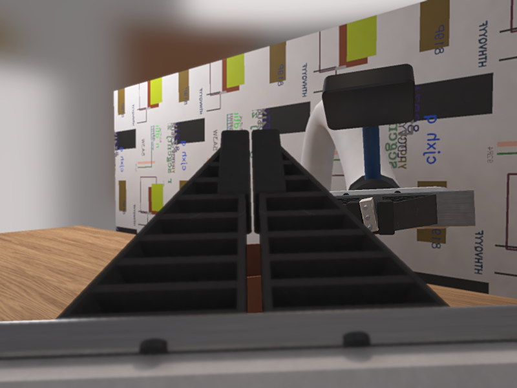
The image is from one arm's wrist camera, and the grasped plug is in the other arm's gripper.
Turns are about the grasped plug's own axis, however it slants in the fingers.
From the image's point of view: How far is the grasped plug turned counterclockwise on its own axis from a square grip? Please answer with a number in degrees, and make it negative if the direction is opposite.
10
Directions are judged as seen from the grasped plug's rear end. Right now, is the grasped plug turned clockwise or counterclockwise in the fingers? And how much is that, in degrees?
Clockwise, 10°
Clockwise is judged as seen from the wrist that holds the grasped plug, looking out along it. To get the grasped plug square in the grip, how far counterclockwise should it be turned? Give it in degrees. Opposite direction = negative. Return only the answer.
10
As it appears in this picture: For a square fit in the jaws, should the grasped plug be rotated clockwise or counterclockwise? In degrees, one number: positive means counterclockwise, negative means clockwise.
-10
